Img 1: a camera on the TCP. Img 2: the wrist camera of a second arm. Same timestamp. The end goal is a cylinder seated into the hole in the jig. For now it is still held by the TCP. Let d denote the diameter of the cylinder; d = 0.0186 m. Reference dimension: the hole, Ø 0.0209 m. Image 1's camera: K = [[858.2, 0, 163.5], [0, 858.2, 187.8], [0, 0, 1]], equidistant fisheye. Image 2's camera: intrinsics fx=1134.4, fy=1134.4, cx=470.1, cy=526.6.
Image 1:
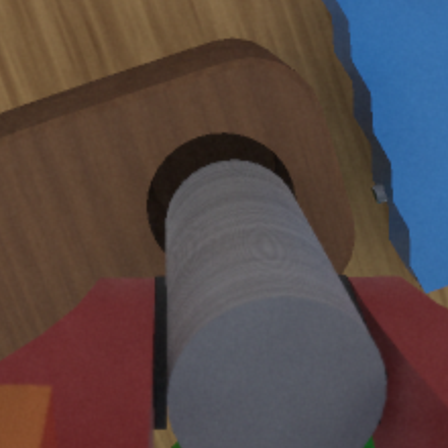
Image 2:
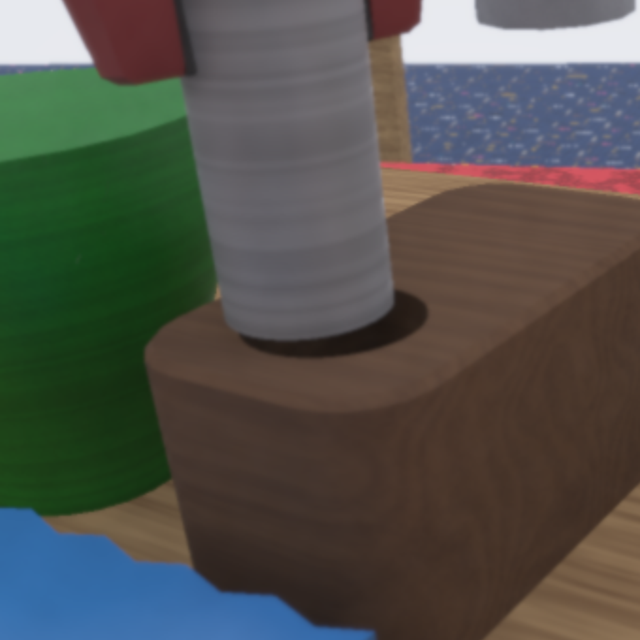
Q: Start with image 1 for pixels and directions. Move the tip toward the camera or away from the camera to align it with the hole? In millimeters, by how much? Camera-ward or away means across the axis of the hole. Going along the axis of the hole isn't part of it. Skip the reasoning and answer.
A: toward, 2.6 mm

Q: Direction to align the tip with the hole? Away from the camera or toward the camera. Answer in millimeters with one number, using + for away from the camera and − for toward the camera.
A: -2.6

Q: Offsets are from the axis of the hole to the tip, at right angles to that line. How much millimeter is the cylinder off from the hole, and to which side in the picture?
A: 0.8 mm to the right

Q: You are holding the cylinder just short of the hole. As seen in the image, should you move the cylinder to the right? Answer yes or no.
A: No
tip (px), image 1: [232, 225]
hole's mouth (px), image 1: [221, 206]
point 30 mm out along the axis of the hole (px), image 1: [240, 283]
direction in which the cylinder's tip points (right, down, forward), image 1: [0.00, -0.25, 0.97]
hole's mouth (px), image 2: [334, 319]
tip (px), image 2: [309, 306]
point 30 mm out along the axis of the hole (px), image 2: [294, 25]
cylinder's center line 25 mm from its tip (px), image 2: [275, 65]
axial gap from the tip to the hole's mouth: 1.4 mm
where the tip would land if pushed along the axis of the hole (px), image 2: [311, 317]
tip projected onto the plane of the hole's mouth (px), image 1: [232, 222]

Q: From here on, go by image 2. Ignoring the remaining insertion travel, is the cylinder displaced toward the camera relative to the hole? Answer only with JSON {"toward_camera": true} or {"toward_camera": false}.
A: {"toward_camera": false}
